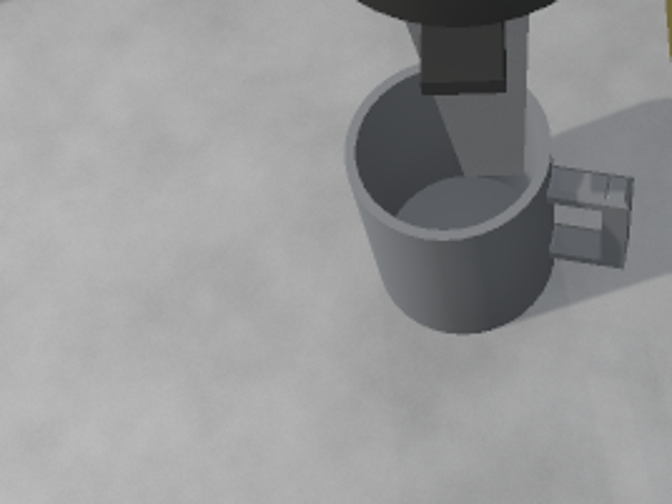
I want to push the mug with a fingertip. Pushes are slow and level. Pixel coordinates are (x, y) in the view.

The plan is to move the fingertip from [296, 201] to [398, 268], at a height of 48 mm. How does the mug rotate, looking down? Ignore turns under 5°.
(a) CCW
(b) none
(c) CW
a
